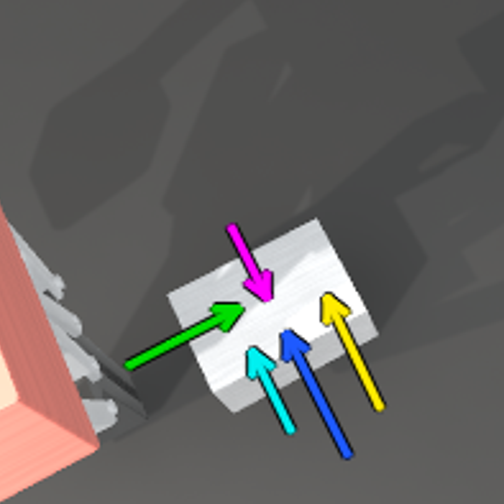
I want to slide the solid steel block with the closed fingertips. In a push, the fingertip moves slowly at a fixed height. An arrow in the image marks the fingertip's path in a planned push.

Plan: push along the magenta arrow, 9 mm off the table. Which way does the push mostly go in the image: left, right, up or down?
down

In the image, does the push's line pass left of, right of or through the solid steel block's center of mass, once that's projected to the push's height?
Through it

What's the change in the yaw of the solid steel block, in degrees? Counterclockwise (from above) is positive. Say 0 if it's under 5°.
0
